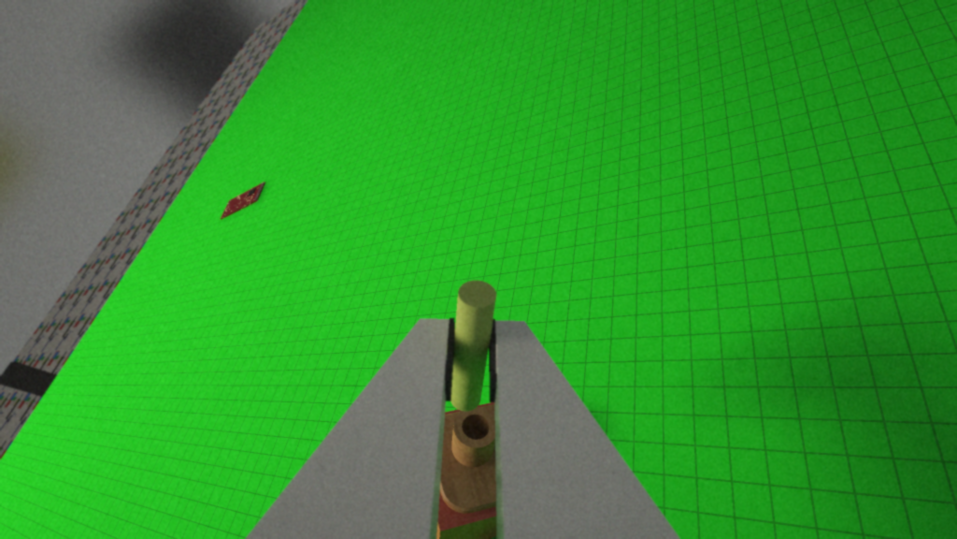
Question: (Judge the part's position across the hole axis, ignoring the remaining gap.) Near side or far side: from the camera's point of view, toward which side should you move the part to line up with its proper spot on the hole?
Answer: Far side

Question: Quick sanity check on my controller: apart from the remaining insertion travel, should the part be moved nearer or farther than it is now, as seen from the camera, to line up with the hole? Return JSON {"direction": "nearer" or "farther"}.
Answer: {"direction": "farther"}

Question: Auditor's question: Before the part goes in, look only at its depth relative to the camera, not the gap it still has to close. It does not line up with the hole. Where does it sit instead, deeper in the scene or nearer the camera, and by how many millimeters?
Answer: Nearer the camera, 6 mm

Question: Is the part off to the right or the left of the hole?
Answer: It's off to the left.
